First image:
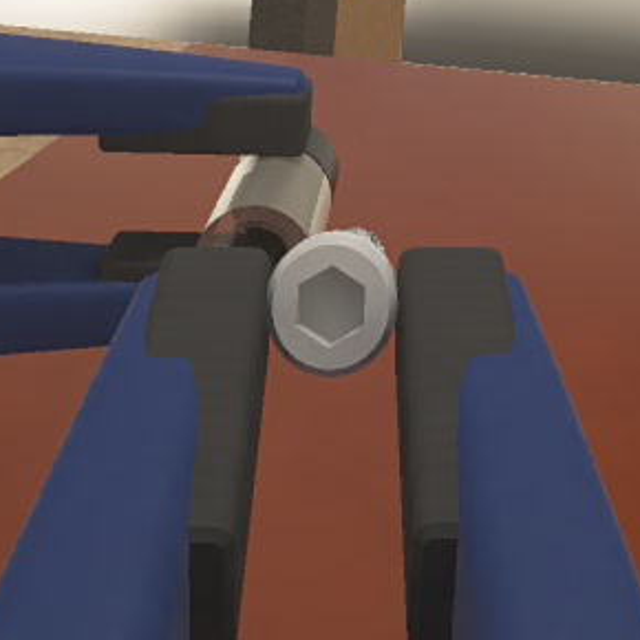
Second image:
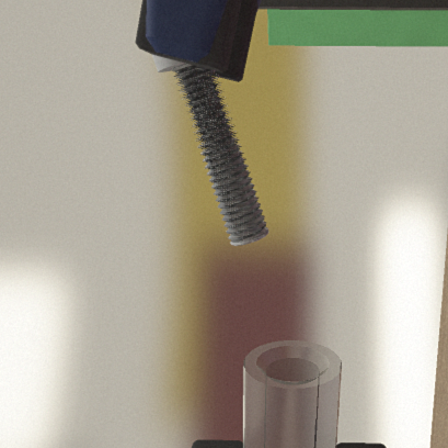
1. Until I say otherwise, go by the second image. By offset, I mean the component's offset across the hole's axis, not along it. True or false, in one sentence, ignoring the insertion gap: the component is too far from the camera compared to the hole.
True, it is too far from the camera.
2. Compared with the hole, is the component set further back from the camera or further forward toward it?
Further back
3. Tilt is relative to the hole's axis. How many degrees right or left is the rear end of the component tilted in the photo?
18° left.
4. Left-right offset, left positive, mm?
6 mm
